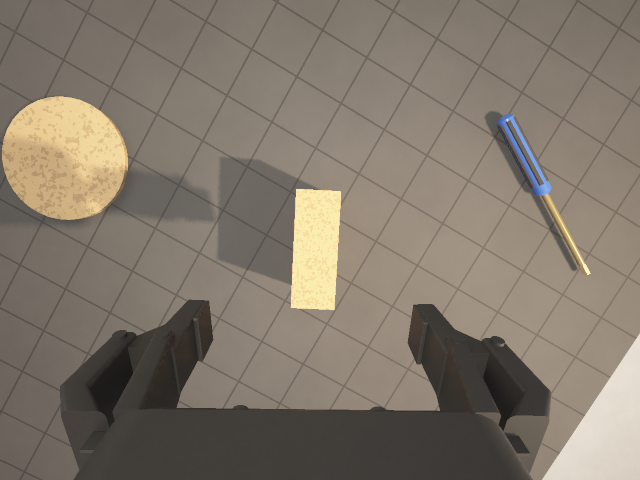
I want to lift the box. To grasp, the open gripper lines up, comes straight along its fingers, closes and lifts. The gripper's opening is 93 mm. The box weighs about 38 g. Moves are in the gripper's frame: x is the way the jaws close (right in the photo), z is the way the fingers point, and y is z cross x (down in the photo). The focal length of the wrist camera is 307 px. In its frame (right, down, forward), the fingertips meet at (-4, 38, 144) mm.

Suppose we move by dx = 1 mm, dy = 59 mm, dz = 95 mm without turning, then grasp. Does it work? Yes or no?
No

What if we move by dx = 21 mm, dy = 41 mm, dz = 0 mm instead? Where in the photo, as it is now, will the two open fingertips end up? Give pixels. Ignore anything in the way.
(260, 388) and (440, 390)

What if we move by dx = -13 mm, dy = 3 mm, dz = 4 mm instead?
(188, 321) and (381, 324)
